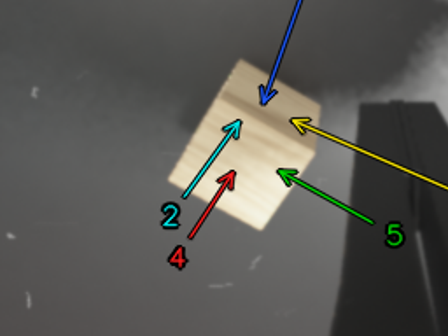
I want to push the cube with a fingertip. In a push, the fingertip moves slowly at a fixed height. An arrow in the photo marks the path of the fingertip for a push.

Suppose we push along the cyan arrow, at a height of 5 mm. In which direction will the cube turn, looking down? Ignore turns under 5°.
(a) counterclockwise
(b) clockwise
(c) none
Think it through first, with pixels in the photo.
The push goes from (184, 196) to (238, 122).
In the photo, it goes mostly up.
The center of mass is at (250, 140). Projected to the push's height, it's at (255, 126).
The push's line passes left of the center of mass.
Pushing up, left of the center of mass, turns it clockwise.
Answer: b
